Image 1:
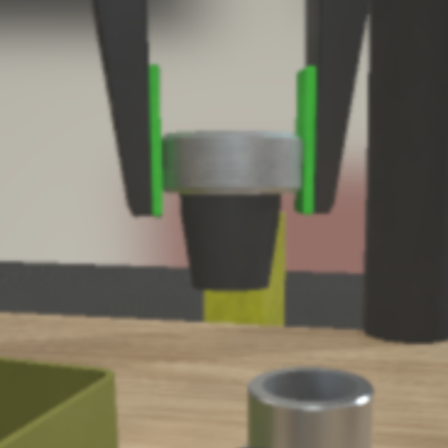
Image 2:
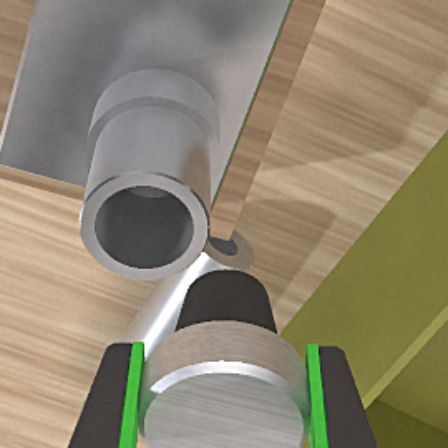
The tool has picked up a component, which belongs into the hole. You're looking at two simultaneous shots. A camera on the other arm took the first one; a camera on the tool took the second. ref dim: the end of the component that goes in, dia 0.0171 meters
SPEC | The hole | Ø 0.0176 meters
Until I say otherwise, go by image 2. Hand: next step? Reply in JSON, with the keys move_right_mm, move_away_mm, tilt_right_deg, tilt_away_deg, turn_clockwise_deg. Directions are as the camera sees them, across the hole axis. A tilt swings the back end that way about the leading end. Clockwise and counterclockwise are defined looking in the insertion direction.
{"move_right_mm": -14.5, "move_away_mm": -0.6, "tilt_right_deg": 1, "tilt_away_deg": -5, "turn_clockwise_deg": 0}
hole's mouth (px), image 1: [310, 385]
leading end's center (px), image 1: [230, 286]
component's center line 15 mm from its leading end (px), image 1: [230, 198]
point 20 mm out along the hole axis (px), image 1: [312, 276]
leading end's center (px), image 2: [226, 301]
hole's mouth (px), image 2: [144, 228]
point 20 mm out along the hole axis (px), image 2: [135, 299]
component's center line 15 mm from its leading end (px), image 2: [225, 372]
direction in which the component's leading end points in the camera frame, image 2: [0.01, -0.53, 0.85]
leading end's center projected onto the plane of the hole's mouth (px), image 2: [225, 235]
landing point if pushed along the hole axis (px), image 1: [231, 388]

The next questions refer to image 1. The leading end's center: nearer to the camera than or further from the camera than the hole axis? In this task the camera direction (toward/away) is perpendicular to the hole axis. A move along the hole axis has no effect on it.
nearer

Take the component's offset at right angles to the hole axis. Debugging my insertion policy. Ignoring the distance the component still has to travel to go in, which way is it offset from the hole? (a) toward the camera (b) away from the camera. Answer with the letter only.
a
